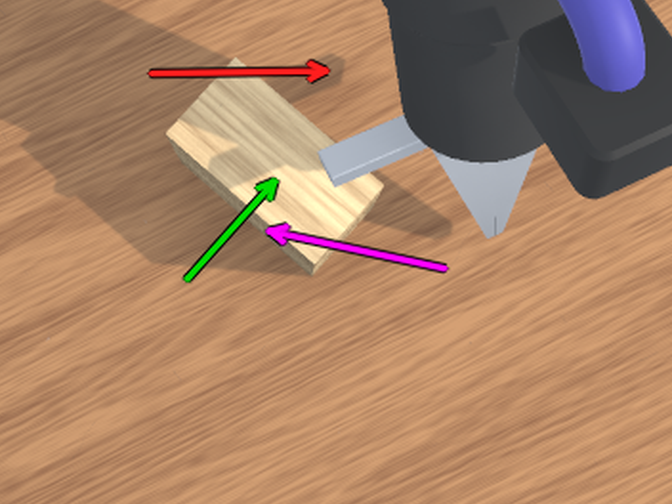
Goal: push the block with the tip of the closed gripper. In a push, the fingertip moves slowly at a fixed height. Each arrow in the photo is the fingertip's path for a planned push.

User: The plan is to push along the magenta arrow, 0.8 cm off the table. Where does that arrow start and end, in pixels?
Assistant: From [444, 268] to [270, 231]

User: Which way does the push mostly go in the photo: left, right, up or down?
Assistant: left

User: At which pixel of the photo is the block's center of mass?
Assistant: [275, 173]

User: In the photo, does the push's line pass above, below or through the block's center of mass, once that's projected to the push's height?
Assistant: Below it

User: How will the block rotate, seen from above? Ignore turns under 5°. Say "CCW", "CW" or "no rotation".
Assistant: CW
